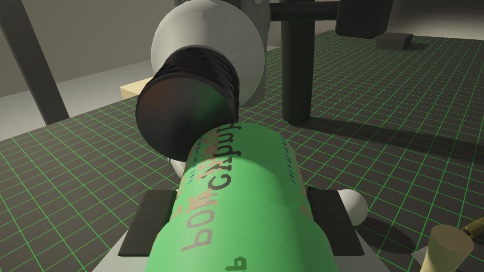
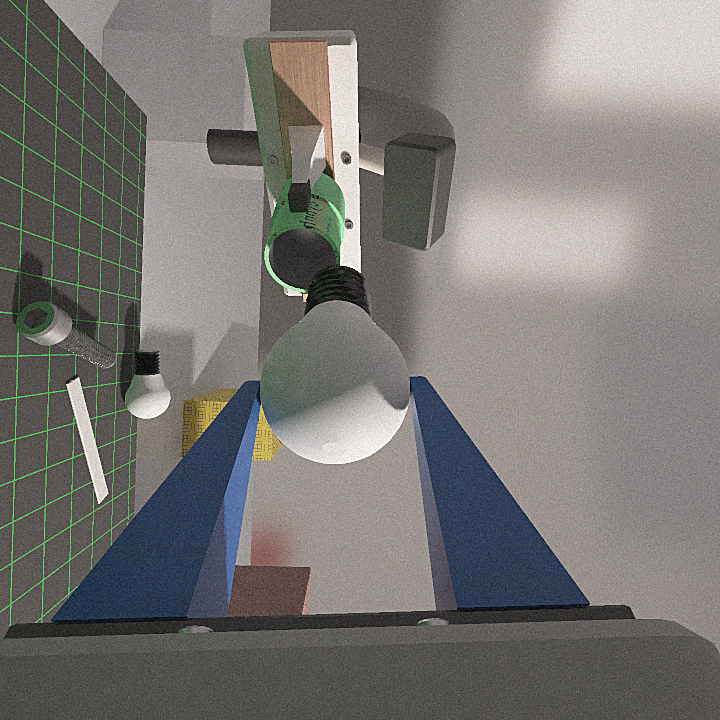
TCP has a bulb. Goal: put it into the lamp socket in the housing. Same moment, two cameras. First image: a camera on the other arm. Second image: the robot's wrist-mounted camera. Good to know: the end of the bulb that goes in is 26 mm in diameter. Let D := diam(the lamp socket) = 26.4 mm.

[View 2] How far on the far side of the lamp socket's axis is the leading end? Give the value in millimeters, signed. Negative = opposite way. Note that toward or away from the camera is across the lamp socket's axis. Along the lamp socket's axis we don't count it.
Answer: +11.3
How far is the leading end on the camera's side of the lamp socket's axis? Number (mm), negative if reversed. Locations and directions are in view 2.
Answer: -11.3
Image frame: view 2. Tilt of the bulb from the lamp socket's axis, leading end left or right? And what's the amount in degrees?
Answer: 0.0 degrees
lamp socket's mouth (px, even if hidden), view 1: (242, 170)
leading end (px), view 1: (186, 123)
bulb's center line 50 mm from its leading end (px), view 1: (208, 63)
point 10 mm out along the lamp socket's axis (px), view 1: (242, 149)
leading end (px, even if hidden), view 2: (339, 291)
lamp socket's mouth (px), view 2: (302, 260)
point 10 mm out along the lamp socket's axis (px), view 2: (300, 273)
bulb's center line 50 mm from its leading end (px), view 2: (336, 376)
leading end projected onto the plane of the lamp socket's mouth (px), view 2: (339, 289)
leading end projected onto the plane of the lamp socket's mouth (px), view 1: (185, 126)
